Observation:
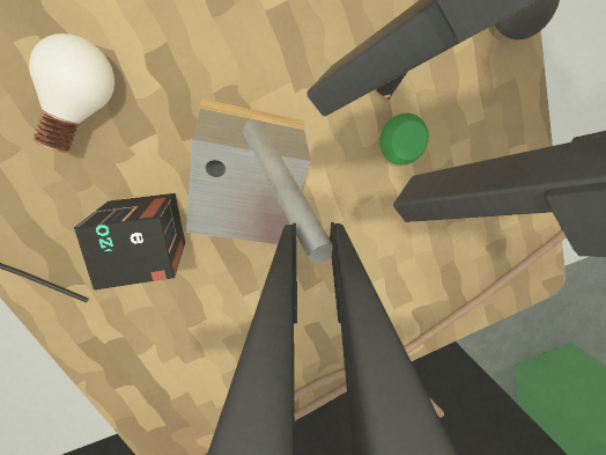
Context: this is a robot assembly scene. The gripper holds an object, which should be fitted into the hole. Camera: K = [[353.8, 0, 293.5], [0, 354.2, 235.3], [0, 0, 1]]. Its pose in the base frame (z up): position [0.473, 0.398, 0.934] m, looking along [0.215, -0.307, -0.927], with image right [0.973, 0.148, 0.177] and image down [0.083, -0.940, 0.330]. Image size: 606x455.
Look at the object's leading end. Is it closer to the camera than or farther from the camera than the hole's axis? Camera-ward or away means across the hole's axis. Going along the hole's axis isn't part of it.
Closer
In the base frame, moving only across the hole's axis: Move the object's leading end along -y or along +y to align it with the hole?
-y
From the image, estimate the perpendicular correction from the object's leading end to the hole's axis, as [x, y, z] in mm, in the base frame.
[-13.4, -23.5, -11.4]
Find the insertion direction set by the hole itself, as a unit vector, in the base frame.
[0.02, 0.43, -0.90]
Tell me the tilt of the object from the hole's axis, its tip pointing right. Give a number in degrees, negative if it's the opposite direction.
-18
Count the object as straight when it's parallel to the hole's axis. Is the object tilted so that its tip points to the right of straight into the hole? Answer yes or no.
no
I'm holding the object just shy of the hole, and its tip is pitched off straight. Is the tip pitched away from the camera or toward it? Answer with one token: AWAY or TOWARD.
TOWARD
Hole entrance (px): [215, 168]
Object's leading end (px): [249, 124]
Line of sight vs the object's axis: 34 deg
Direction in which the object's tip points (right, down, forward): [-0.36, -0.71, 0.60]
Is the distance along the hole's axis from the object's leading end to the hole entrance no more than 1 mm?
Yes
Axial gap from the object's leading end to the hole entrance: 1 mm
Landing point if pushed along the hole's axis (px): [249, 123]
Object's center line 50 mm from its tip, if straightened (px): [248, 193]
